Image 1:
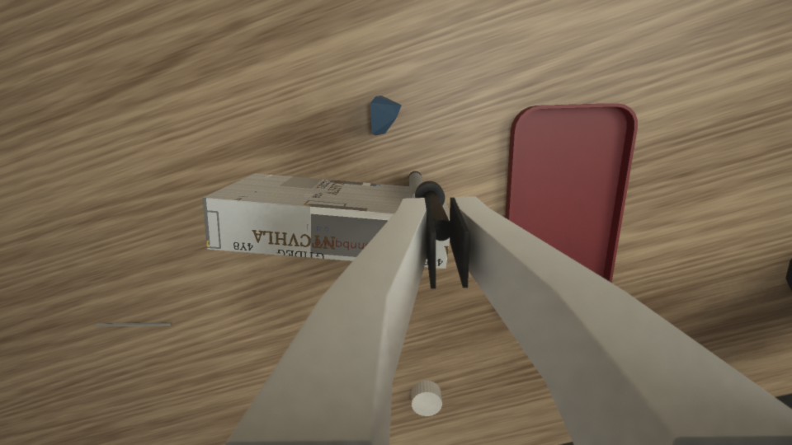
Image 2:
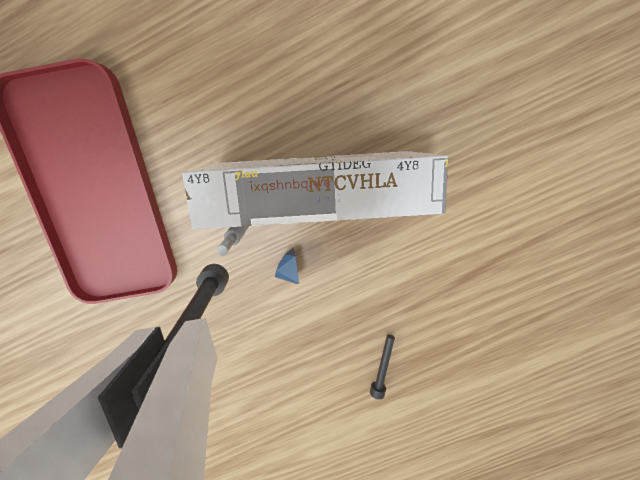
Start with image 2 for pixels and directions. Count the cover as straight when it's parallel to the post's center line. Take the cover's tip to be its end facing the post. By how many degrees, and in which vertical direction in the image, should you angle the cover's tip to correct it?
3° down
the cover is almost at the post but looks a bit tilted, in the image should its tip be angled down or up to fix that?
its tip should be angled down.
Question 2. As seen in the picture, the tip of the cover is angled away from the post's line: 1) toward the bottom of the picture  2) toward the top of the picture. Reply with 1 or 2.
2
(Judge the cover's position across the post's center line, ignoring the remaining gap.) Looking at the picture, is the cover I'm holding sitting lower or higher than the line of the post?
lower
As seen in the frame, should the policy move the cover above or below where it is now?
Above
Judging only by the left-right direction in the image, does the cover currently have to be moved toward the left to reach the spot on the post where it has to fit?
No
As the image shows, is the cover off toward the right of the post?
No
